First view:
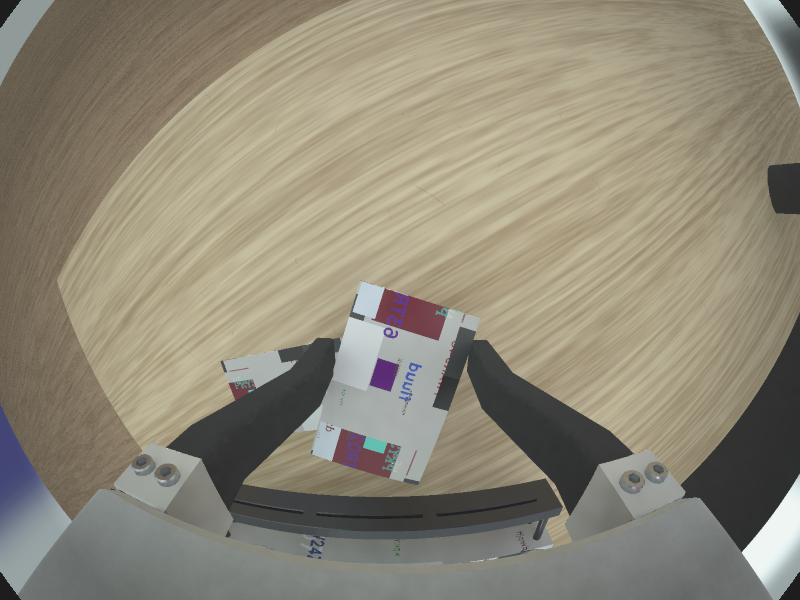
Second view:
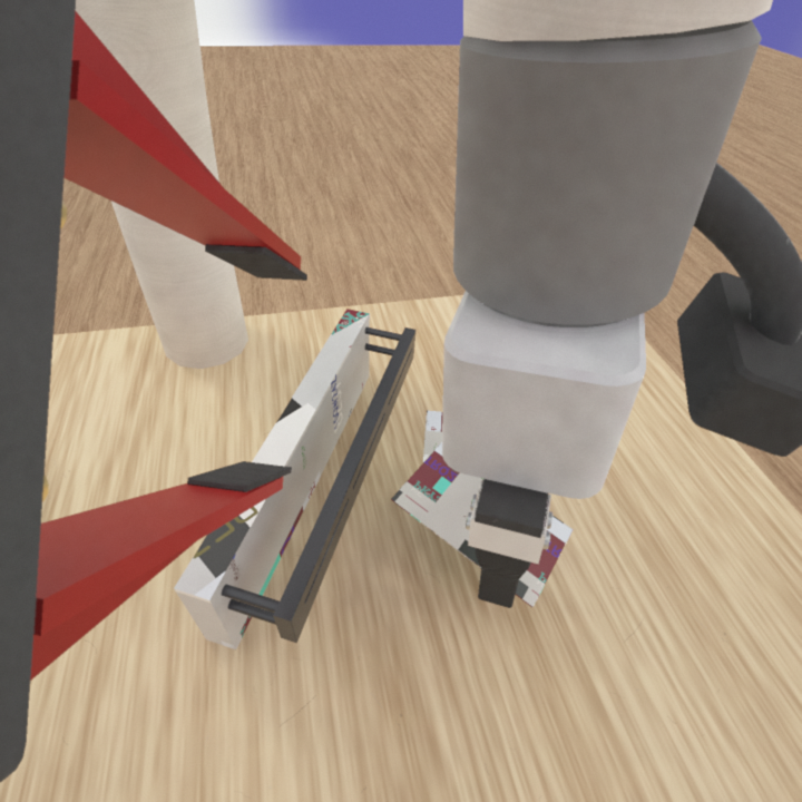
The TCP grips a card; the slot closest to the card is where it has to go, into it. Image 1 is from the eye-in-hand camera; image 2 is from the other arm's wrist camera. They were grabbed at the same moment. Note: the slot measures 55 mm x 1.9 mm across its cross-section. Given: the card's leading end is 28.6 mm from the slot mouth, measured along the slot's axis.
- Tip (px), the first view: (364, 471)
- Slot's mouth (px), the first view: (368, 516)
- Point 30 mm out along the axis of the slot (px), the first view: (362, 477)
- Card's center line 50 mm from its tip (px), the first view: (395, 378)
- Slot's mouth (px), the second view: (370, 448)
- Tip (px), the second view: (418, 467)
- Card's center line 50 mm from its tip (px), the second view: (494, 522)
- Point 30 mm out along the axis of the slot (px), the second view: (422, 461)
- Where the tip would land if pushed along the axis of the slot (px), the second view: (370, 455)
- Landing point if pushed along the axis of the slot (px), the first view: (369, 508)
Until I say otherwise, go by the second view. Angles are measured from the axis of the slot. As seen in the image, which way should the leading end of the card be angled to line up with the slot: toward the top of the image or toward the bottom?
bottom
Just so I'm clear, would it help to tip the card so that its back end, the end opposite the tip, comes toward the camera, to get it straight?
No
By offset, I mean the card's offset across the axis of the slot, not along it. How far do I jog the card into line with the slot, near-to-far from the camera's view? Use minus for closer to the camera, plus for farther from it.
-4.9 mm
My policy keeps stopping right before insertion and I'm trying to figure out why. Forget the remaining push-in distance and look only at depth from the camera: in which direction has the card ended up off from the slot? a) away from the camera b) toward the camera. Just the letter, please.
a
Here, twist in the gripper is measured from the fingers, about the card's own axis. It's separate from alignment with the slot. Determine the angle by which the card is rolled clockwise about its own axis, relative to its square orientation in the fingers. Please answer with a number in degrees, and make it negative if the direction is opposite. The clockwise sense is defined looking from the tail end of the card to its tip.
-1
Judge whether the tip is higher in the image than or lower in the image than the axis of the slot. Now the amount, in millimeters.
Lower, 3.7 mm
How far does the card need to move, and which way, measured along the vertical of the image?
3.7 mm toward the top
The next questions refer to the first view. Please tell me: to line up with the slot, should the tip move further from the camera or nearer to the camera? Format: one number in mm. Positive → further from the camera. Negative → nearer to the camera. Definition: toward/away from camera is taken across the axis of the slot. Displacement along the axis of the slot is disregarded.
-6.0
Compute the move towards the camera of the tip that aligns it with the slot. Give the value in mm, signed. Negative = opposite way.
6.0
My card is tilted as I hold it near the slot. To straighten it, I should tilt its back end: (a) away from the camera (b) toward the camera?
b
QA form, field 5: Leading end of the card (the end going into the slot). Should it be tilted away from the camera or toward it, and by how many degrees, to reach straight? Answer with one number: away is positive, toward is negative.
6°
